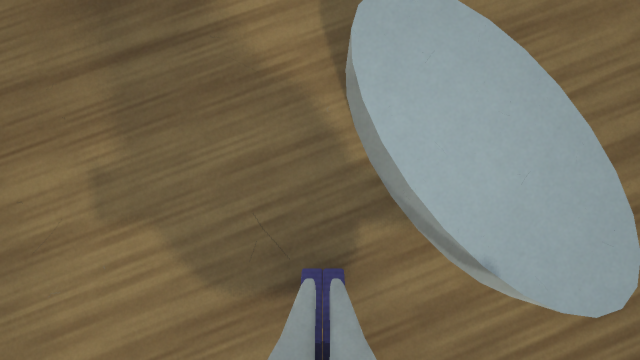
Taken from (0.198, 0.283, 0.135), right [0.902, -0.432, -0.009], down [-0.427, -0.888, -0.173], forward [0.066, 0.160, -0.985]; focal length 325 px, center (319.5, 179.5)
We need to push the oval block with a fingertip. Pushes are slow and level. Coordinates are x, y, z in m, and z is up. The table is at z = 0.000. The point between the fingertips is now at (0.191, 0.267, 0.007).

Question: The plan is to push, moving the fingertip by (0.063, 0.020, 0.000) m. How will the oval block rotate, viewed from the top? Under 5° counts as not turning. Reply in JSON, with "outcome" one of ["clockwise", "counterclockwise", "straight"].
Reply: {"outcome": "straight"}

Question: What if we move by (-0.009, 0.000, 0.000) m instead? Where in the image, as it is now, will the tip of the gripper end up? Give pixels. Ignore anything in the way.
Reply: (300, 295)
